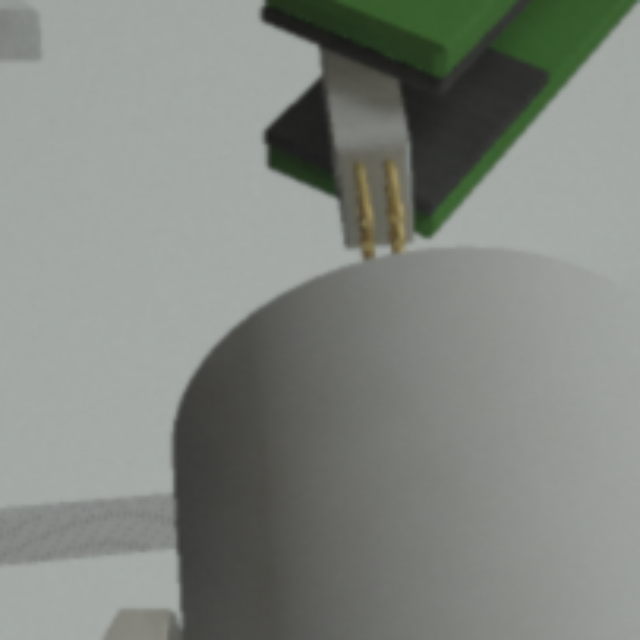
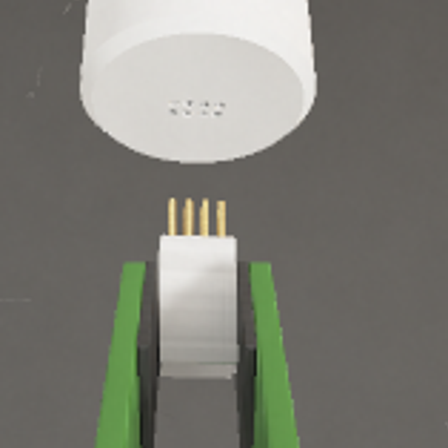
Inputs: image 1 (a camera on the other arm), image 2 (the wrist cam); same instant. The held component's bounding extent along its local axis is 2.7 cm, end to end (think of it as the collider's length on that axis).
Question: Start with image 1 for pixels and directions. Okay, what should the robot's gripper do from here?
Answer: It's lined up and straight, so slide it straight in.

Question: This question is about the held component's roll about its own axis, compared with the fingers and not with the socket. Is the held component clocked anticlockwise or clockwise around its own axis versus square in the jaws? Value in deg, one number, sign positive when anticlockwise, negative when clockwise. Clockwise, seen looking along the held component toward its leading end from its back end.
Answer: -5
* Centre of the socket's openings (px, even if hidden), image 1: [411, 425]
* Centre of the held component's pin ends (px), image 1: [385, 256]
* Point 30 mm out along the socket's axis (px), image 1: [369, 166]
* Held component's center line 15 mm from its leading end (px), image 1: [366, 137]
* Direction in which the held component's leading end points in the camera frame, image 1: [0.15, 0.82, -0.56]
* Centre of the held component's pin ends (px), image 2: [196, 205]
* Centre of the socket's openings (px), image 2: [196, 109]
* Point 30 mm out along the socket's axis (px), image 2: [196, 270]
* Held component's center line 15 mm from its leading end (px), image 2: [196, 293]
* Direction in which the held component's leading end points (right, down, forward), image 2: [-0.01, -0.90, 0.43]
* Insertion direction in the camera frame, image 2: [0.00, -0.90, 0.43]
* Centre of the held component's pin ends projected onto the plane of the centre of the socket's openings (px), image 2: [196, 108]
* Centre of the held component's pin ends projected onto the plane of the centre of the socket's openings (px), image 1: [413, 425]
